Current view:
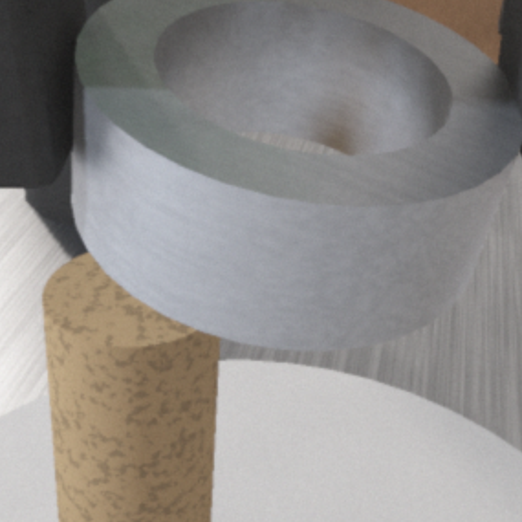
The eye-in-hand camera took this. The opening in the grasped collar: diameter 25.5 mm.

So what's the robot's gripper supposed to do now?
Swing the grasped collar's upper end 4 degrees left and 8 degrees away from the camera, pivoting on its leading end. Shift the grasped collar 13.4 mm left. Then slide it straight on.
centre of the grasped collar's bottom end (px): [278, 206]
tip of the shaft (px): [133, 292]
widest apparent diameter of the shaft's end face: 180 px
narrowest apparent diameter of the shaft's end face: 101 px
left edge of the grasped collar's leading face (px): [74, 185]
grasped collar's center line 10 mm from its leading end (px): [296, 116]
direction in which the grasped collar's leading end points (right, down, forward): [-0.17, 0.77, 0.62]
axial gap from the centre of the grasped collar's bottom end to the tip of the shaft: 8.5 mm
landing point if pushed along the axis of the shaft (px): [272, 281]
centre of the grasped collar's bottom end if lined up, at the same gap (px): [132, 214]
